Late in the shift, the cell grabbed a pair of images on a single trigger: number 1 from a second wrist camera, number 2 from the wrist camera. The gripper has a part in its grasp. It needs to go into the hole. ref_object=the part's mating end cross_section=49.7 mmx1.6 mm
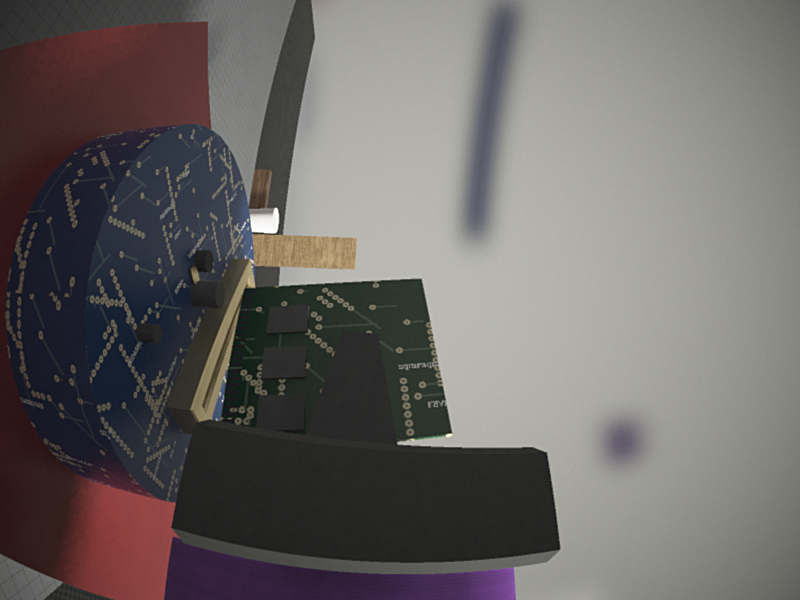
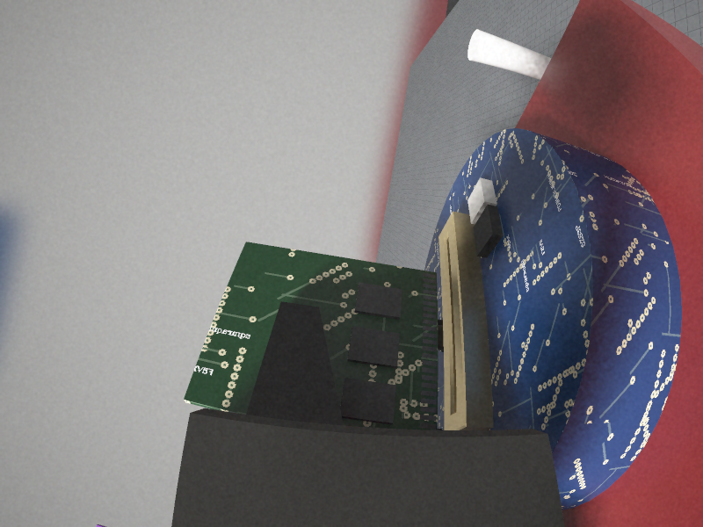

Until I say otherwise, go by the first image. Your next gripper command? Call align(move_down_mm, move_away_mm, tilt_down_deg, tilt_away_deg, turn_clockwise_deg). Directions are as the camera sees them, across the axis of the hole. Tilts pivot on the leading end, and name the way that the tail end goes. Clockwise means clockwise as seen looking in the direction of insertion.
align(-6.2, 7.1, 5, 1, 9)
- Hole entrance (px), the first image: (228, 335)
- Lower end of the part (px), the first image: (230, 357)
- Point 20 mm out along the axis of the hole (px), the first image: (294, 339)
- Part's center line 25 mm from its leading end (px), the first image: (320, 354)
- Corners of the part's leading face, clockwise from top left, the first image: (243, 289), (244, 292), (220, 444), (217, 442)
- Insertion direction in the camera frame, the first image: [-0.99, -0.04, -0.13]
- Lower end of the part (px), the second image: (437, 348)
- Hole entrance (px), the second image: (450, 314)
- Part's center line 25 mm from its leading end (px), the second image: (336, 333)
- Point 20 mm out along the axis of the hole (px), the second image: (374, 304)
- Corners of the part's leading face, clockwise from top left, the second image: (436, 273), (437, 441), (435, 444), (435, 277)
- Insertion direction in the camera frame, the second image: [0.98, 0.16, 0.09]
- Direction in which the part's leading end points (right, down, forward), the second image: [0.99, 0.16, -0.01]
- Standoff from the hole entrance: 3.5 mm
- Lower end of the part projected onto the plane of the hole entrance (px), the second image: (450, 350)
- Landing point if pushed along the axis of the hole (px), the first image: (219, 356)
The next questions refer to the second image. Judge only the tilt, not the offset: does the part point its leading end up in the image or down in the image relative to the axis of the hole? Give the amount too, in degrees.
Down, 1 degree
